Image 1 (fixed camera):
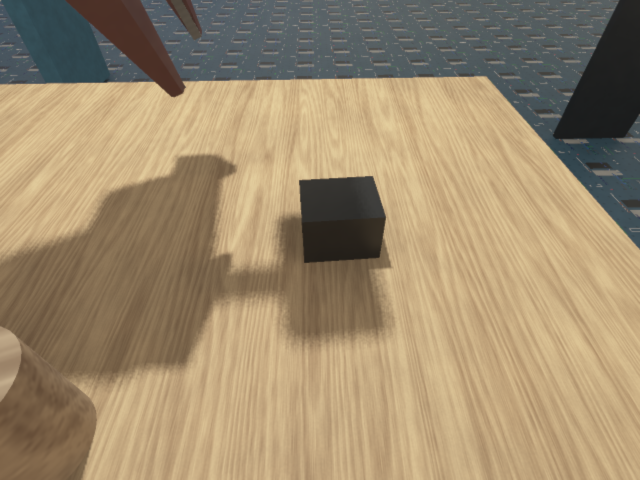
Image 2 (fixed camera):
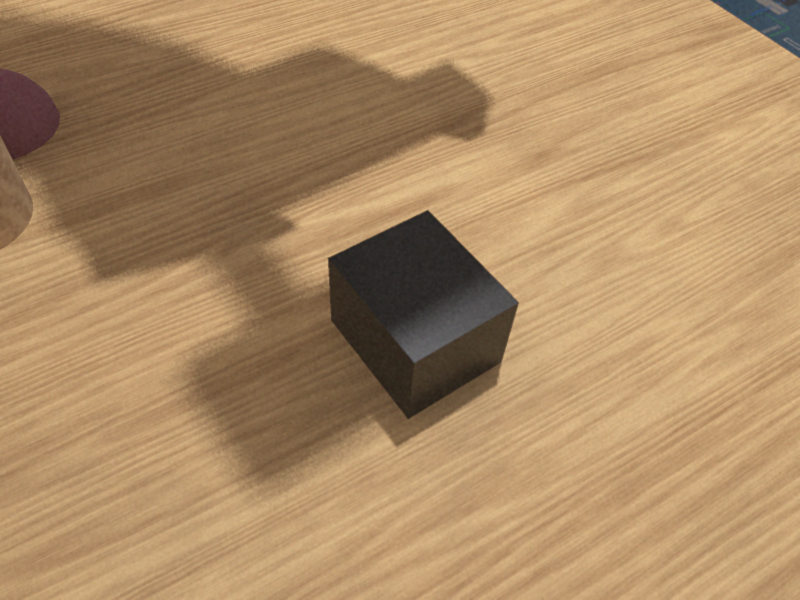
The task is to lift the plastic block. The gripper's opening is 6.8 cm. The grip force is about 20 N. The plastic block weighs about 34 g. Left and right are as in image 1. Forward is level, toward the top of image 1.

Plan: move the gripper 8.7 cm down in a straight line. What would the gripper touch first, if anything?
The table
